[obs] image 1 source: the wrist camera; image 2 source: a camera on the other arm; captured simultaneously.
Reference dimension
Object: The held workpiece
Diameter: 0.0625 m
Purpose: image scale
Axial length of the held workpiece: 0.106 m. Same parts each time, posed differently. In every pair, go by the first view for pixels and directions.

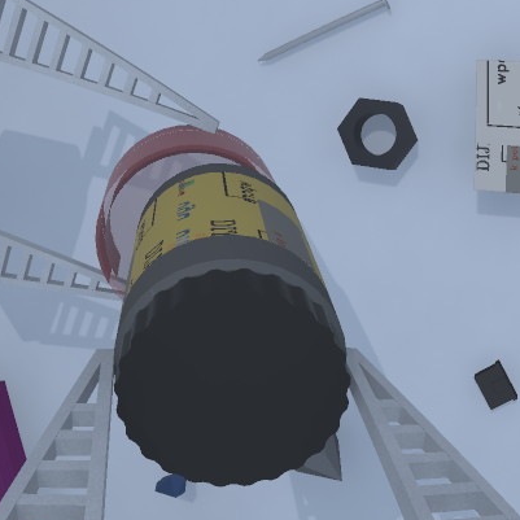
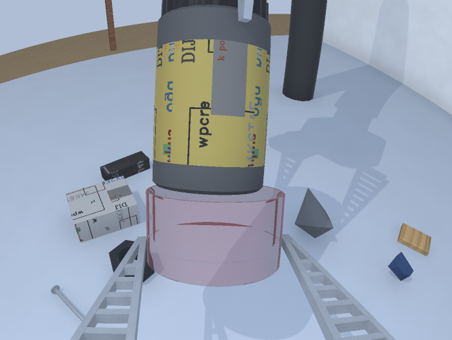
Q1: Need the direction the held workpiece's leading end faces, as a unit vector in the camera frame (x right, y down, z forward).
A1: [0.02, -0.48, 0.87]

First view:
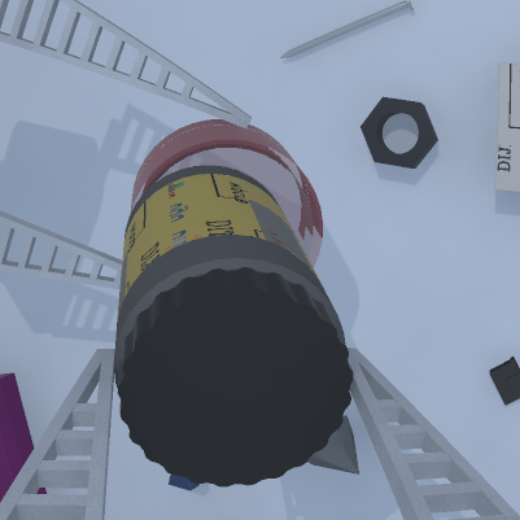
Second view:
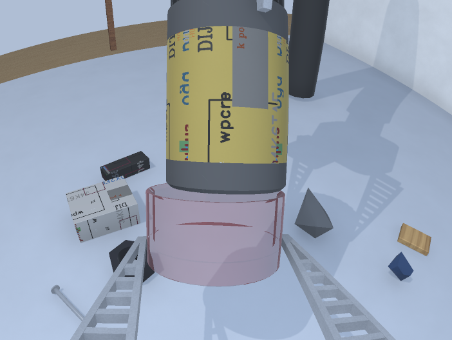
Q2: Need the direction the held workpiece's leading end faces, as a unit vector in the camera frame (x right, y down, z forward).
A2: [-0.03, -0.47, 0.88]

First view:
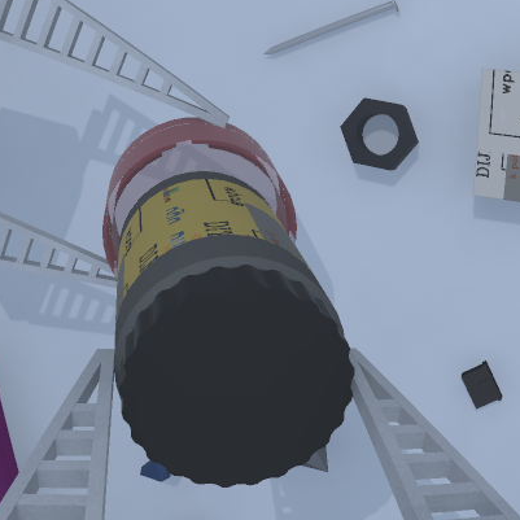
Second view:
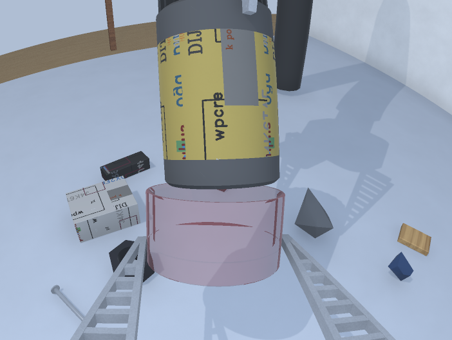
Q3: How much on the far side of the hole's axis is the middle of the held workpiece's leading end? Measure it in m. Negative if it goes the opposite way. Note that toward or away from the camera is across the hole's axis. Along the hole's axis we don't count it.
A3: 0.0040
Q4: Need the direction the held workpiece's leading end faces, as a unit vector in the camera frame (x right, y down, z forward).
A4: [-0.06, -0.45, 0.89]
